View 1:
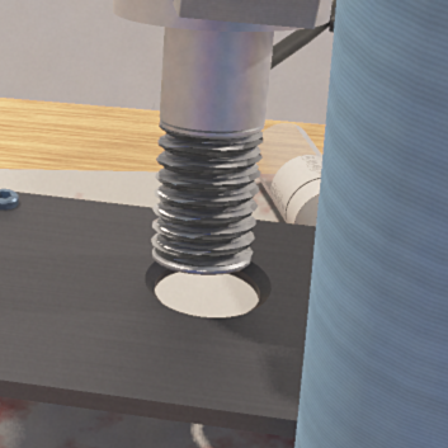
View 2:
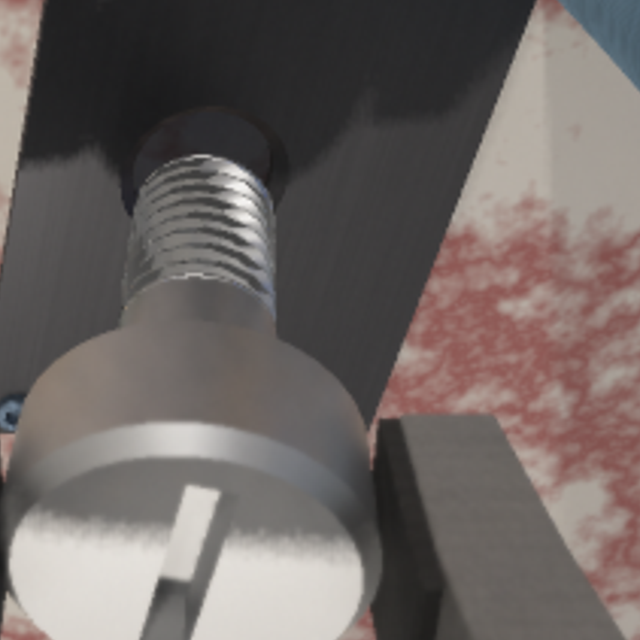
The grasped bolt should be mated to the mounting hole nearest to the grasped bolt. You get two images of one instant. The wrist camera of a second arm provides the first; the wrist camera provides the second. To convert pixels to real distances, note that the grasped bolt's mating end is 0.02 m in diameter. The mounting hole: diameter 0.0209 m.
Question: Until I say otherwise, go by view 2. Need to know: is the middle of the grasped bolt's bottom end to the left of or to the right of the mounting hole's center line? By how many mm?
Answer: 1.5 mm left
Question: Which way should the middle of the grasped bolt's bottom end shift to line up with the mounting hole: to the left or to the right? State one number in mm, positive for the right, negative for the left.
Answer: 1.5
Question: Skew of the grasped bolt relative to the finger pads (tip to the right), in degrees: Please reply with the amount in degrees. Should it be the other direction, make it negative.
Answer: 3.9
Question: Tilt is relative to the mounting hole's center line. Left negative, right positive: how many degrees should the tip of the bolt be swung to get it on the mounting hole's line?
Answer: -11.5°
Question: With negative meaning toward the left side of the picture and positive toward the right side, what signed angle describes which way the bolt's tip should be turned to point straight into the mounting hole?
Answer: -11.5°
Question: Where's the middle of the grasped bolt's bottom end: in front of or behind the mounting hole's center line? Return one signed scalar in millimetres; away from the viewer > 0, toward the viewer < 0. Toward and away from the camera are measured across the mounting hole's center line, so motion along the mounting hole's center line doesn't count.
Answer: 1.4
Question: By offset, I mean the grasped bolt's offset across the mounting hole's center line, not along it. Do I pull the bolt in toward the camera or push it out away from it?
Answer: Pull it in toward the camera, 1.4 mm.
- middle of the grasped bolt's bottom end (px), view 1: [201, 259]
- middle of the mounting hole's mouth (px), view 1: [208, 281]
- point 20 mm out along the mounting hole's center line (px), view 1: [219, 189]
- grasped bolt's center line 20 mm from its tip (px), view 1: [209, 156]
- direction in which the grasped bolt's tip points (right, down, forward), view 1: [-0.02, 0.87, 0.49]
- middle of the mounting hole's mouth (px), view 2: [205, 180]
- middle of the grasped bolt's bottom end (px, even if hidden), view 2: [203, 208]
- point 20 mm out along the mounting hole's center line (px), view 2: [232, 266]
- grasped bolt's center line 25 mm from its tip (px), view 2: [197, 327]
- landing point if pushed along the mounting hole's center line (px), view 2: [198, 190]
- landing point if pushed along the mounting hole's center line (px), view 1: [198, 278]
